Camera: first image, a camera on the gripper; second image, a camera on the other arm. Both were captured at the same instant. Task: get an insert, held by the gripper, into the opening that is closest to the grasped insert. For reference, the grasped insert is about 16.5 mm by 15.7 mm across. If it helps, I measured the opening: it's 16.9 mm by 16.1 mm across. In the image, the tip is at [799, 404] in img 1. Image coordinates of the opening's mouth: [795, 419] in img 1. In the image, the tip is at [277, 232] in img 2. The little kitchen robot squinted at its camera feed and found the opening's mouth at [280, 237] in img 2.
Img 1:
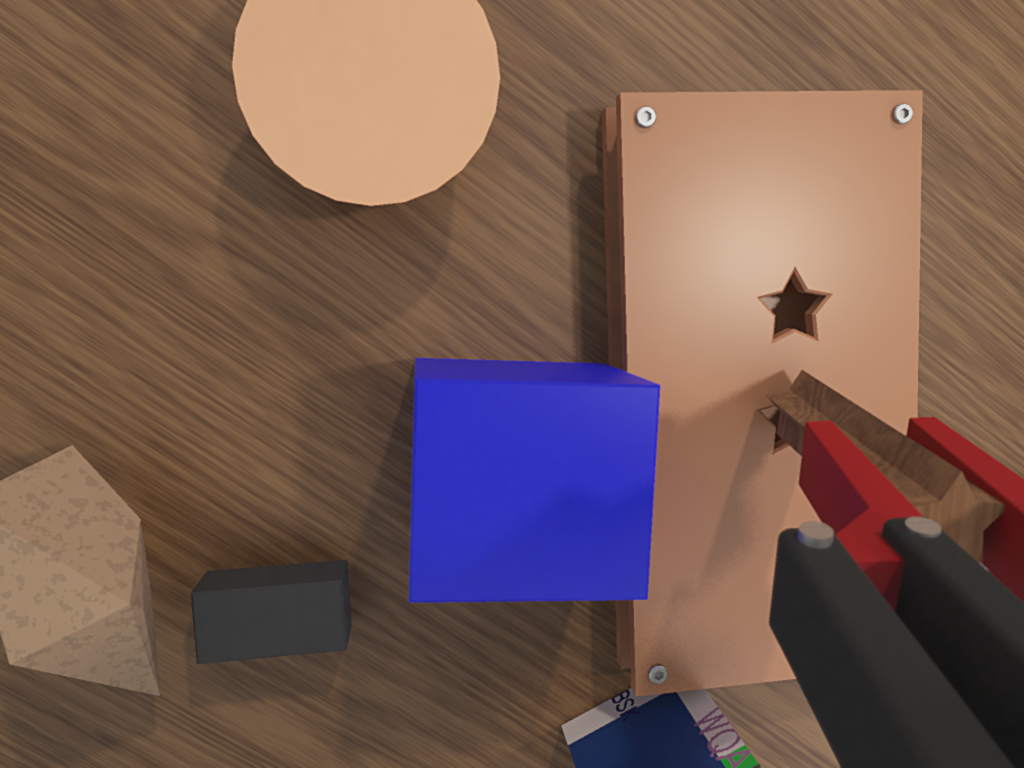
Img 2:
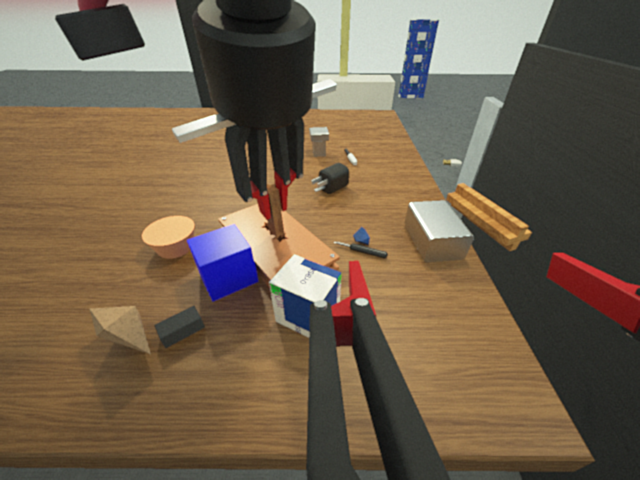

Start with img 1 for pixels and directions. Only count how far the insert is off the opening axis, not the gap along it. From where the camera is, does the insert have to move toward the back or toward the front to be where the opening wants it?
back

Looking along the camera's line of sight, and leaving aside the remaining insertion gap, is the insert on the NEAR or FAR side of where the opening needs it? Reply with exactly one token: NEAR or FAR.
NEAR

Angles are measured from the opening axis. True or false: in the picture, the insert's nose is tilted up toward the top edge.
True

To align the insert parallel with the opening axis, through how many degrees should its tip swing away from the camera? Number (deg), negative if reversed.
-3
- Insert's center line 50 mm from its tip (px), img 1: [906, 486]
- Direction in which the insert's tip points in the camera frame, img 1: [-0.03, -0.25, 0.97]
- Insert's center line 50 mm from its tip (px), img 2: [271, 199]
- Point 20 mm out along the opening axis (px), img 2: [278, 222]
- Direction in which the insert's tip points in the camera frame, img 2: [-0.01, 0.64, 0.77]
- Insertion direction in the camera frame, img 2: [-0.01, 0.77, 0.64]
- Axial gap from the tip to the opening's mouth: 3.8 mm
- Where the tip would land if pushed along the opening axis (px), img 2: [277, 235]
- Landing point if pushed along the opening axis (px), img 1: [792, 402]

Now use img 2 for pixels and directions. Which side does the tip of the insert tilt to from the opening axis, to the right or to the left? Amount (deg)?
Right, 2°

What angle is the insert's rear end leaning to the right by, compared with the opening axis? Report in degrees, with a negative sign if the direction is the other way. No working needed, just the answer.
-2
